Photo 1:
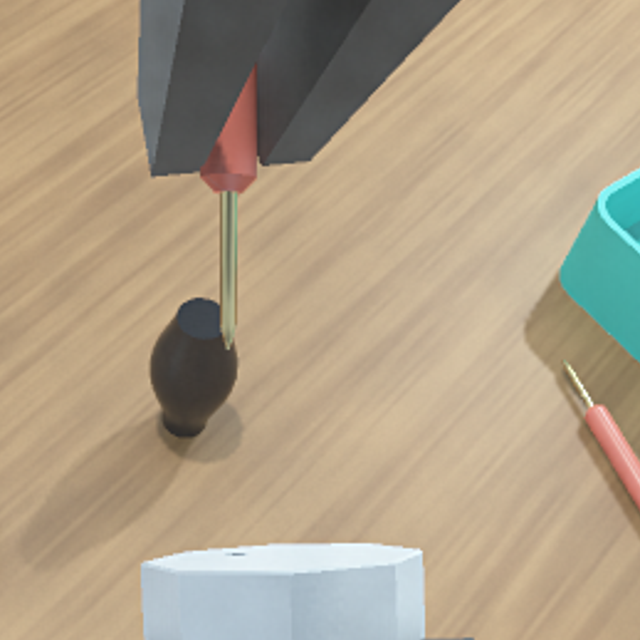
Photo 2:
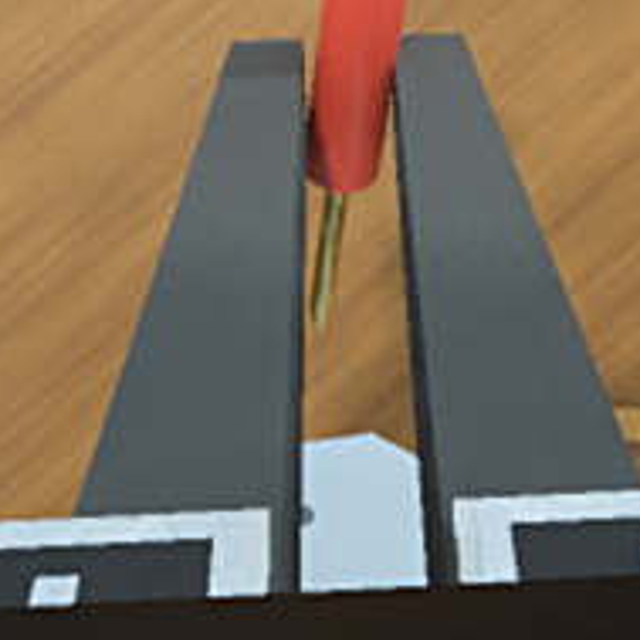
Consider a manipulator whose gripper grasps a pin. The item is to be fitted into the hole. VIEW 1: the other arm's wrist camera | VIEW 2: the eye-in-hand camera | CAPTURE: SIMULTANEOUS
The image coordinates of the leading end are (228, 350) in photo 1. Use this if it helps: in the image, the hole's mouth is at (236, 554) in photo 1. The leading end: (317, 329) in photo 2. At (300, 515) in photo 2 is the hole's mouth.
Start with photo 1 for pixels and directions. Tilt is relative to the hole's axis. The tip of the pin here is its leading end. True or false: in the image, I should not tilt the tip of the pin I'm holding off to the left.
True

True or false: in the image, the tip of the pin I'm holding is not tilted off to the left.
False

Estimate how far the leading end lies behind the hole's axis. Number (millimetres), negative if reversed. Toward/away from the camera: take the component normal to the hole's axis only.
-0.2

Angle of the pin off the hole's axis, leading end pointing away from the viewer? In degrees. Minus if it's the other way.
3.2
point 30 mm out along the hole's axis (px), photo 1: (226, 320)
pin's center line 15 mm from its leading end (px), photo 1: (228, 229)
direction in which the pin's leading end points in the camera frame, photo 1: [-0.01, 0.99, 0.14]
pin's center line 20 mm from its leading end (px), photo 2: (339, 176)
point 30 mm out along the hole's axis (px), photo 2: (319, 299)
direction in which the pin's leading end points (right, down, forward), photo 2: [-0.14, 0.84, 0.52]
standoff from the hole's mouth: 26.2 mm
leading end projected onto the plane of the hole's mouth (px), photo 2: (300, 516)
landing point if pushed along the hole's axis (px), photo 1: (237, 554)

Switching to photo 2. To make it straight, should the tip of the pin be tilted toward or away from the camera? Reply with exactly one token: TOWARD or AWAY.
TOWARD

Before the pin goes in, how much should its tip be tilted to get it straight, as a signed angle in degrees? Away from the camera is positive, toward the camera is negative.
-3.5°
